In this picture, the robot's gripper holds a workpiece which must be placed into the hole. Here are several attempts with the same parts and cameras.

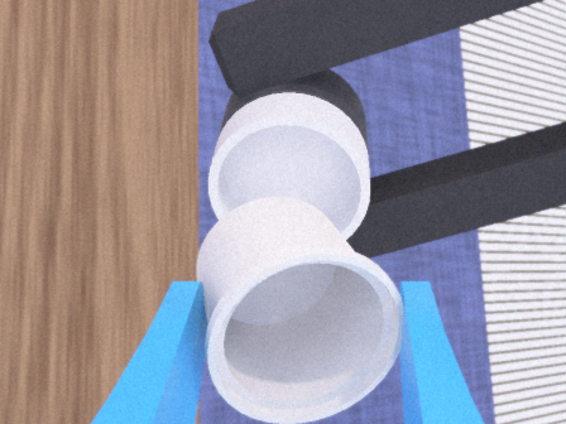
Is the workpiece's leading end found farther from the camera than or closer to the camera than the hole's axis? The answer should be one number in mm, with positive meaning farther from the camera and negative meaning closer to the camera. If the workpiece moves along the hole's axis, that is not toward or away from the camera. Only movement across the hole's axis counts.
-1.4

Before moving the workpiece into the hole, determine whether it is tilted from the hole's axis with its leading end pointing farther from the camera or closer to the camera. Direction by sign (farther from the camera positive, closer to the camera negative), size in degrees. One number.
7

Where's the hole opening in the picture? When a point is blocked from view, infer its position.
(289, 191)

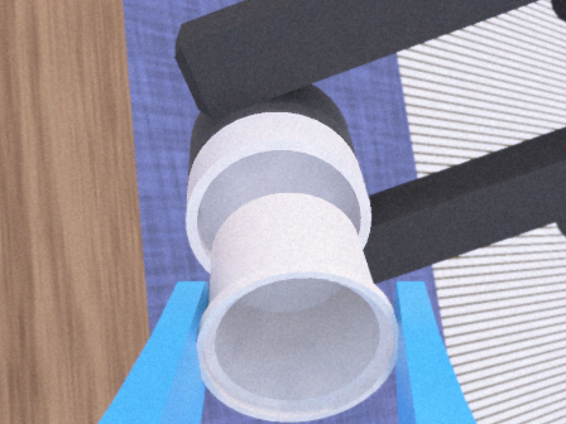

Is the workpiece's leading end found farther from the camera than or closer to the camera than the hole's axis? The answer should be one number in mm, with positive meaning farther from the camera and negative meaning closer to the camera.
2.2

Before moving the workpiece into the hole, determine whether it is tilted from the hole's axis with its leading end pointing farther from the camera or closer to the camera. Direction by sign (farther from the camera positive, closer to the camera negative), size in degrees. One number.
-2

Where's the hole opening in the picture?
(279, 224)
